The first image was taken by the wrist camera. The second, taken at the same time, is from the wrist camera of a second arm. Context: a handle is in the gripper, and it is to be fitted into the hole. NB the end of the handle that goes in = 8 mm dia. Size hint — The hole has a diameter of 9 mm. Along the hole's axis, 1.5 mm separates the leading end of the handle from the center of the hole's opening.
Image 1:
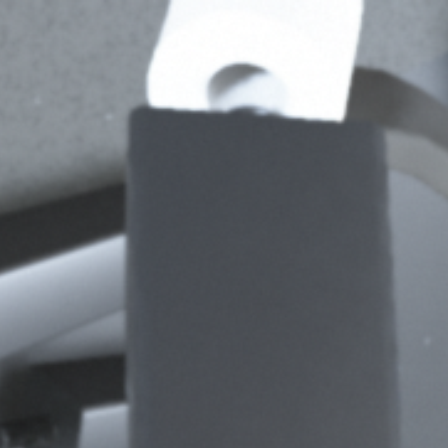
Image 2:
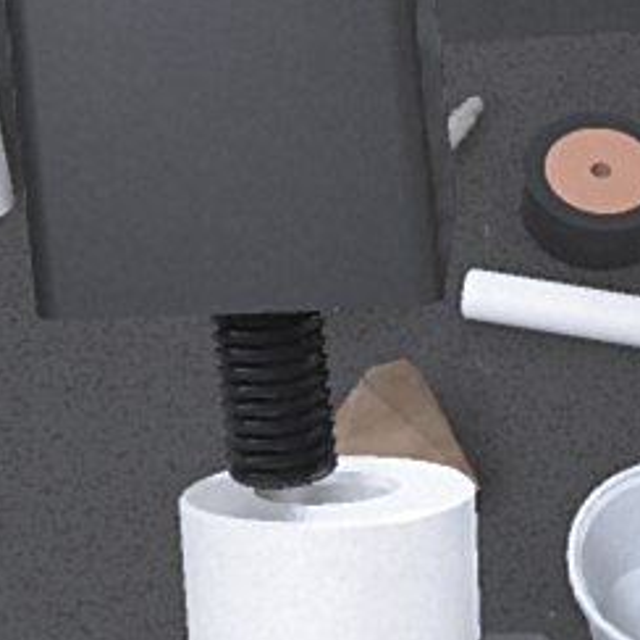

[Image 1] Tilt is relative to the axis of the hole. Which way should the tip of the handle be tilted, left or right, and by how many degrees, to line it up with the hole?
Right, 9 degrees
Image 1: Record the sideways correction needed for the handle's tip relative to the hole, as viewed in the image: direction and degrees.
Right, 9°
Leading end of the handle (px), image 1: (249, 133)
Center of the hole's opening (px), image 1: (245, 101)
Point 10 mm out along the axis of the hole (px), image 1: (233, 151)
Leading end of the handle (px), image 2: (283, 470)
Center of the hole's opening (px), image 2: (328, 487)
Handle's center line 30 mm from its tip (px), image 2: (240, 42)
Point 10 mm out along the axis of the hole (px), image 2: (320, 348)
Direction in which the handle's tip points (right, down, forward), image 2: [0.02, 0.92, 0.39]
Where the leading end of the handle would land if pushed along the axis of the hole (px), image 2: (284, 491)
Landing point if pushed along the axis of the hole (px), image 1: (250, 126)
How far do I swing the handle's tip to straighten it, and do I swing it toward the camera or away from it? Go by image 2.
8°, toward the camera
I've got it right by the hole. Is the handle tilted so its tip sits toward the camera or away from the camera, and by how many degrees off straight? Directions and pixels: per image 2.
Tip away from the camera, 8°
